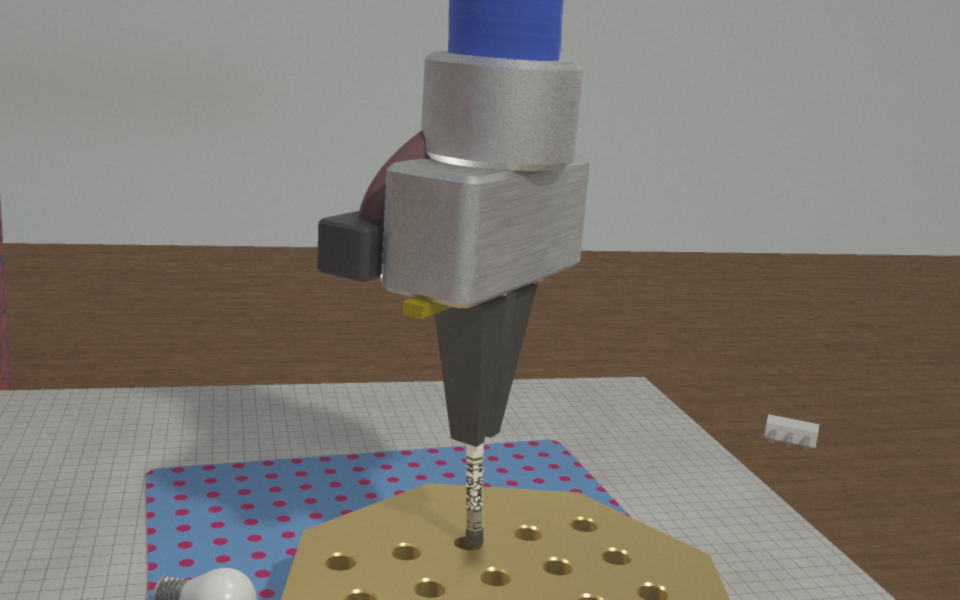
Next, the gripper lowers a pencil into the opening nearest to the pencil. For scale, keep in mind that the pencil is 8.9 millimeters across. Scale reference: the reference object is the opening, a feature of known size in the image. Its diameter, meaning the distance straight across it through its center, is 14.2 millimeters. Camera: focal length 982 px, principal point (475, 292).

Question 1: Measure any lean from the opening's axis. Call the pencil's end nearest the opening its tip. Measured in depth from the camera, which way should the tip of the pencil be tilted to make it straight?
Toward the camera

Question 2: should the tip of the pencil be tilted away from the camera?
no

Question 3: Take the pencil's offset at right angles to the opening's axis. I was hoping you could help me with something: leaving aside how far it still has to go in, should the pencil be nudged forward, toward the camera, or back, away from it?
back

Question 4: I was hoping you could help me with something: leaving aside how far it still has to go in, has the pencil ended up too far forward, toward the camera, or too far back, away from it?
forward

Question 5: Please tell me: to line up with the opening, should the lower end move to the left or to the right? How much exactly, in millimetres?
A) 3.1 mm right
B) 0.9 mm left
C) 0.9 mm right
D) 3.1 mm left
D

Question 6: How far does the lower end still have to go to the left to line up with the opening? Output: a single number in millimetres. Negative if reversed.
3.1
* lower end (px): (474, 543)
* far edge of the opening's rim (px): (469, 534)
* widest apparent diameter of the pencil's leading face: 14 px
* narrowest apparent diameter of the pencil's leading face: 8 px
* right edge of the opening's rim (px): (482, 543)
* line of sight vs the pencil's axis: 54°
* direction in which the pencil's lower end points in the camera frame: [0.00, 0.93, 0.38]
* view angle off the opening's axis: 60°
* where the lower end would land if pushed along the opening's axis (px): (474, 544)
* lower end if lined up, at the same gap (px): (468, 541)
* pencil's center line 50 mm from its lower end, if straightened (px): (481, 451)
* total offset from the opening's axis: 3.6 mm
